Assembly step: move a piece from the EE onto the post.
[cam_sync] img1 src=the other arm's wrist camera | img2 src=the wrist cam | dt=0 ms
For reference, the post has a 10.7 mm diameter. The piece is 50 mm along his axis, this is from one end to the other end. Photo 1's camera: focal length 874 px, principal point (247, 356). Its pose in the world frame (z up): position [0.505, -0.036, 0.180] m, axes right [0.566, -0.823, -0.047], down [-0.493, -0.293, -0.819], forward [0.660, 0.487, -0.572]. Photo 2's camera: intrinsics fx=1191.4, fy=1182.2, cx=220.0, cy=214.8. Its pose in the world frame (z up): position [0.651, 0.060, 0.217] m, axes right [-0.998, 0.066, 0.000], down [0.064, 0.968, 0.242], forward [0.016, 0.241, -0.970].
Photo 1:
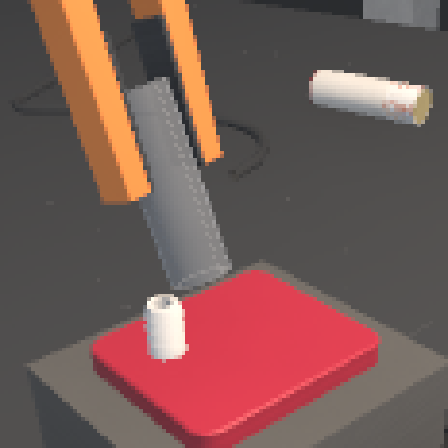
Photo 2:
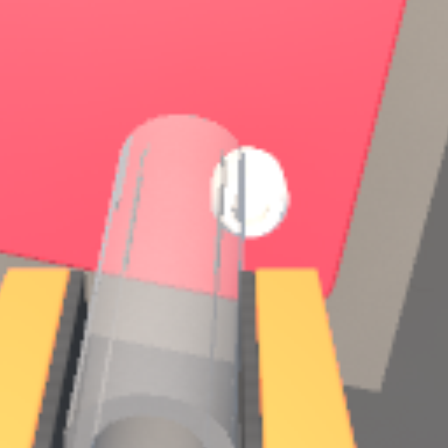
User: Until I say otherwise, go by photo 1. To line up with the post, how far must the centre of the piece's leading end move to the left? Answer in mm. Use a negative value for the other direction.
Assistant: 11
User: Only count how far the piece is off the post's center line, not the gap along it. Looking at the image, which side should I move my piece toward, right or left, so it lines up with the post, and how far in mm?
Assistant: Left, 11 mm
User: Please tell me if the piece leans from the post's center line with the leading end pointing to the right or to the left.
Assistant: Right
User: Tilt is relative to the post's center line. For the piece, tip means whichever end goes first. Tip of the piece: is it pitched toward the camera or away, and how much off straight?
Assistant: Toward, 18°
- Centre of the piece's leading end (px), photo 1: (201, 277)
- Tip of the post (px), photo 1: (162, 303)
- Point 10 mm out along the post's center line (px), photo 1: (158, 269)
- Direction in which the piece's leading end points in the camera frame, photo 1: [0.31, 0.90, 0.31]
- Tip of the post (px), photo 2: (250, 206)
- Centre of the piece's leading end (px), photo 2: (183, 167)
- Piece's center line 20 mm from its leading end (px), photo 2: (171, 263)
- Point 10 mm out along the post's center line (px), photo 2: (252, 225)
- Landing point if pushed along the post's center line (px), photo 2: (184, 158)
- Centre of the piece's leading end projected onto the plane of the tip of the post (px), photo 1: (203, 296)
